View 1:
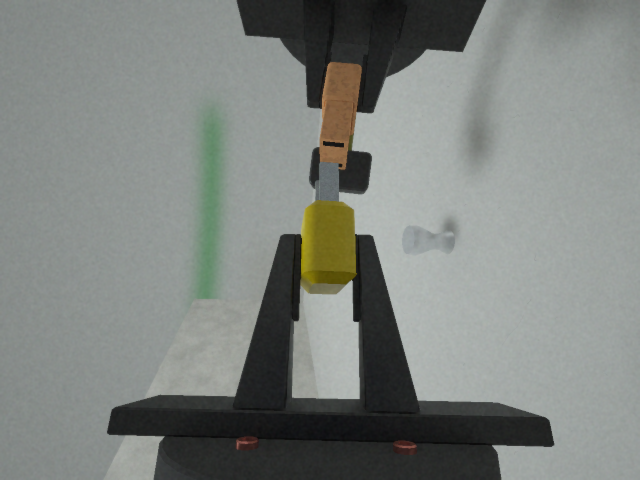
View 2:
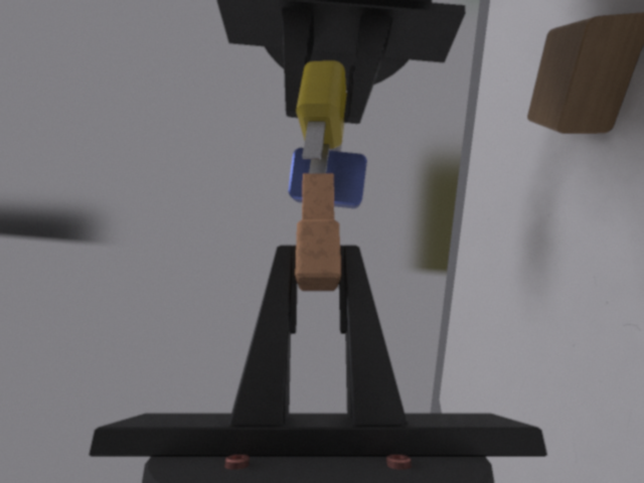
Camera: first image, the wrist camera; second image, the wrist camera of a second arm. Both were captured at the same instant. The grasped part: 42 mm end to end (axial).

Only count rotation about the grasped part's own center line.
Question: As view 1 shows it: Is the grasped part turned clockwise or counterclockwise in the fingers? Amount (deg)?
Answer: Clockwise, 8.0°
